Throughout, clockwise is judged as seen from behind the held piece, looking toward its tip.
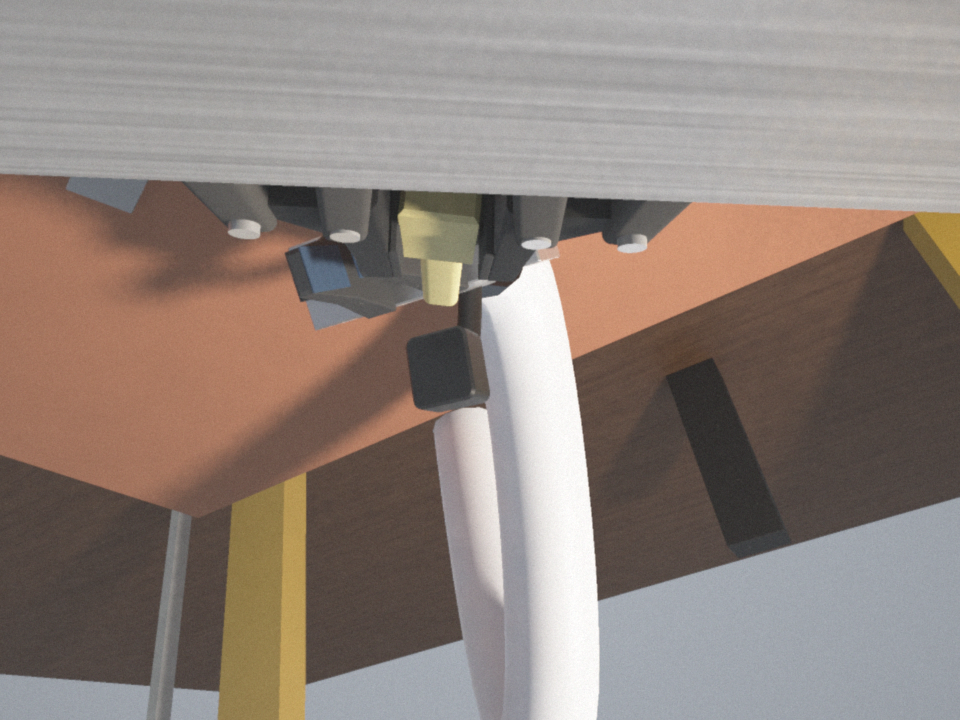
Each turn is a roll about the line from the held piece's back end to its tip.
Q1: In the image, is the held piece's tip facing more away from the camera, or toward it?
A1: Away

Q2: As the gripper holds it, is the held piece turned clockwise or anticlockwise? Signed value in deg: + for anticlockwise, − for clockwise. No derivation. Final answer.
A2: -5
